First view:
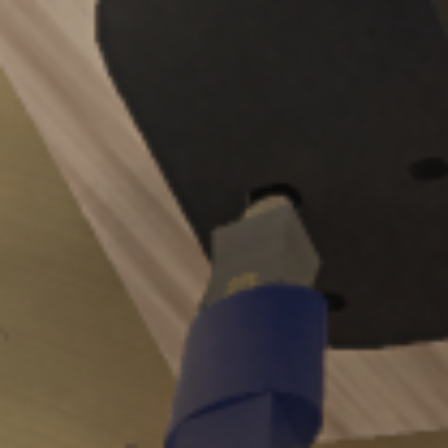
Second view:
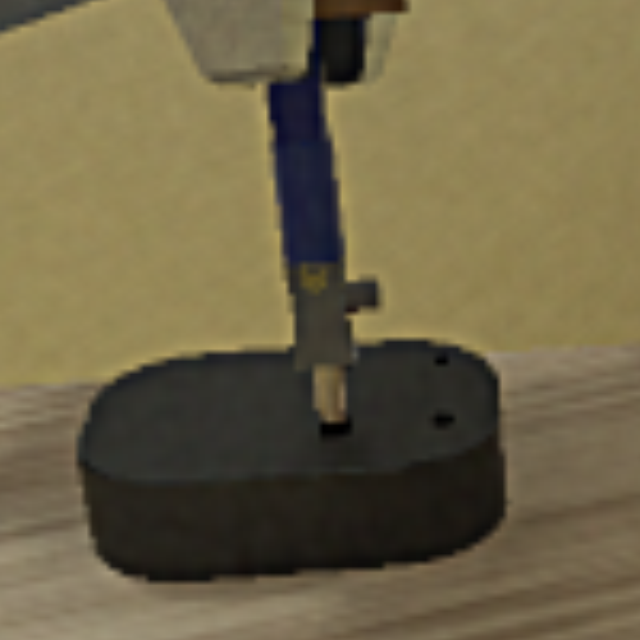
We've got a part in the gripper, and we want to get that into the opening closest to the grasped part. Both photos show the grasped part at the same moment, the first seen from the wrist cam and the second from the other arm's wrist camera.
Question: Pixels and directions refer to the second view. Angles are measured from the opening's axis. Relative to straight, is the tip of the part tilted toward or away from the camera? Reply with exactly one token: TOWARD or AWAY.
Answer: TOWARD
